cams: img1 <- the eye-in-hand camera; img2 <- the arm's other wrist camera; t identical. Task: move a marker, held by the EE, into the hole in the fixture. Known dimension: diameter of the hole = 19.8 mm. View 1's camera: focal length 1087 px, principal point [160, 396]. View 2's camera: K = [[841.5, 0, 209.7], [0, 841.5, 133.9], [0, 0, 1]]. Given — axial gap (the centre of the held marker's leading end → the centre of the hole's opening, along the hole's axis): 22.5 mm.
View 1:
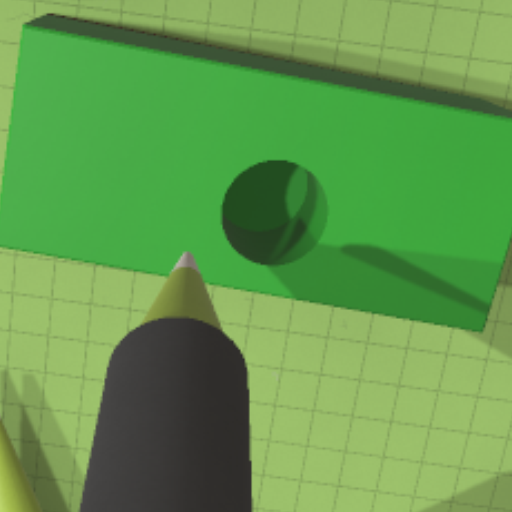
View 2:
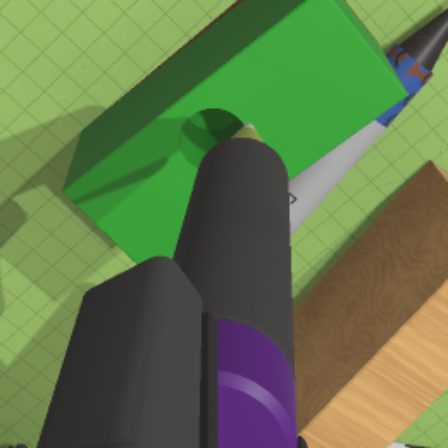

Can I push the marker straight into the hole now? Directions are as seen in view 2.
No. Tilt the marker's tail end 4.2 degrees to the right and 8.7 degrees further from the camera, pivoting on its leading end. Move the marker 10 mm to the left and 14 mm further from the camera. Then push it straight in.
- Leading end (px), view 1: [187, 257]
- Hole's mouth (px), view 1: [274, 213]
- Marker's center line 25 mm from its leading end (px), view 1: [181, 325]
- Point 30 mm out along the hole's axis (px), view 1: [293, 253]
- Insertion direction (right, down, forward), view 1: [0.00, -0.37, 0.93]
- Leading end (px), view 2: [249, 126]
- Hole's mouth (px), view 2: [213, 140]
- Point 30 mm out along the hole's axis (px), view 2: [214, 191]
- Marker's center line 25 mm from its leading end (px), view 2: [245, 157]
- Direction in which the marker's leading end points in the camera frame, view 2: [0.08, -0.28, 0.96]
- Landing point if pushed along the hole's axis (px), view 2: [245, 93]
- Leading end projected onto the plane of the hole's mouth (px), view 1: [184, 227]

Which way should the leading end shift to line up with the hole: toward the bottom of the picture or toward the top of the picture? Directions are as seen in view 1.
Up
